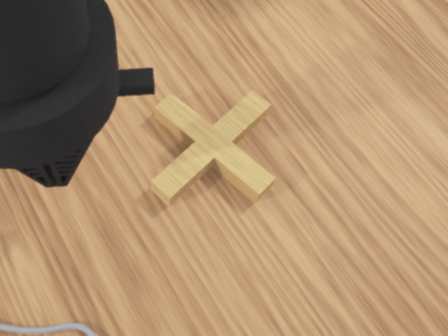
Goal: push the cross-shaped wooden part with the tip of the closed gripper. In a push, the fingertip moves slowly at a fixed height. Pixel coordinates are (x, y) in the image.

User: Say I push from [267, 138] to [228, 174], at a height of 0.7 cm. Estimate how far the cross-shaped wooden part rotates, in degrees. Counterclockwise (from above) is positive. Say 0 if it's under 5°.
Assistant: -28
